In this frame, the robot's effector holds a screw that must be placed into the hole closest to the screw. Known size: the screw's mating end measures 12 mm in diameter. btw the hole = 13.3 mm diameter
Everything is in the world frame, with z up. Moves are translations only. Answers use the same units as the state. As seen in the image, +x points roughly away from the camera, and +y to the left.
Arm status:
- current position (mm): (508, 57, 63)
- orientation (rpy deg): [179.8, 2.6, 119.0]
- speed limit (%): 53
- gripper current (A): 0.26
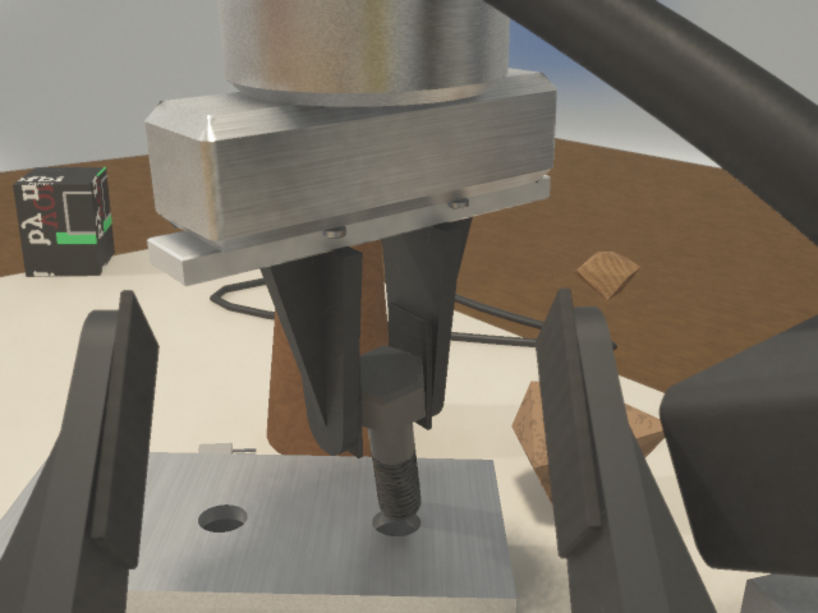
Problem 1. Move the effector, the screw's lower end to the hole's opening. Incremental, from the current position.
(-5, 2, -3)
